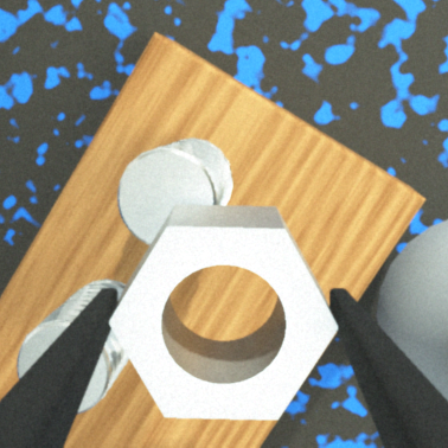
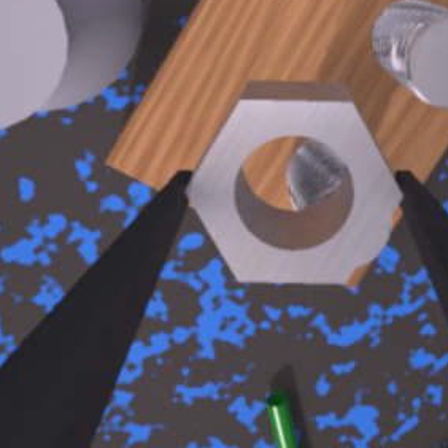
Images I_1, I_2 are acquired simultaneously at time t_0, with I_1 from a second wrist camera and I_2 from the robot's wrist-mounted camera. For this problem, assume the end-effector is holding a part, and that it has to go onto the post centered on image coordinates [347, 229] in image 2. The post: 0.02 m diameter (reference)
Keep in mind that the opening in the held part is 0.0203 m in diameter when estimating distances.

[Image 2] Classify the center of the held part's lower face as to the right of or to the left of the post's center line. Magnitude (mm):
left, 5 mm
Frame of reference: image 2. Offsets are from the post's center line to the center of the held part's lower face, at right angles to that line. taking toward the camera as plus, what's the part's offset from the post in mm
+19 mm
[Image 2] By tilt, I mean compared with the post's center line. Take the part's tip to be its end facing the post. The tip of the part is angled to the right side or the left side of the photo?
It is angled to the right side.
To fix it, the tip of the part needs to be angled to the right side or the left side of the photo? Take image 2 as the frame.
It needs to be angled to the left side.
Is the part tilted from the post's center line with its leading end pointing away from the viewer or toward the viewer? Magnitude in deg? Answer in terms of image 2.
away, 4.9°
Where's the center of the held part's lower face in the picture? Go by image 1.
(223, 289)
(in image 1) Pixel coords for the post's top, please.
(165, 199)
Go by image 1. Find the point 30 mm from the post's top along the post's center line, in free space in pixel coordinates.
(123, 232)
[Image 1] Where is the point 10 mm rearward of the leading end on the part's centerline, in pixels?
(223, 309)
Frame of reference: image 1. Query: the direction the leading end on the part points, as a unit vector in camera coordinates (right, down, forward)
[0.00, -0.13, 0.99]
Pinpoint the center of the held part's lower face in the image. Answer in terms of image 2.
(294, 160)
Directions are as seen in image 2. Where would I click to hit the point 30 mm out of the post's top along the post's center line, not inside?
(384, 319)
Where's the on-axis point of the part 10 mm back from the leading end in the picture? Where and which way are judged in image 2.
(294, 179)
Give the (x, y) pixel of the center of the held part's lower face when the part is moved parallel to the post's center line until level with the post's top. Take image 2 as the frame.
(292, 156)
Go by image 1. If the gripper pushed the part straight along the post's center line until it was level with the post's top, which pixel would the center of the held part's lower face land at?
(225, 285)
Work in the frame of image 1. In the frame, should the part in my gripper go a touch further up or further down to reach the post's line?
up
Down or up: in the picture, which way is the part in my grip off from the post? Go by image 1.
down
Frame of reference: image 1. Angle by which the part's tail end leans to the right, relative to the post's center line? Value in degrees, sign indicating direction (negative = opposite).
+6.5
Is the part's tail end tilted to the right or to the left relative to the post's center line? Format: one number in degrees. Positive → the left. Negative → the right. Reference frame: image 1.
-6.5
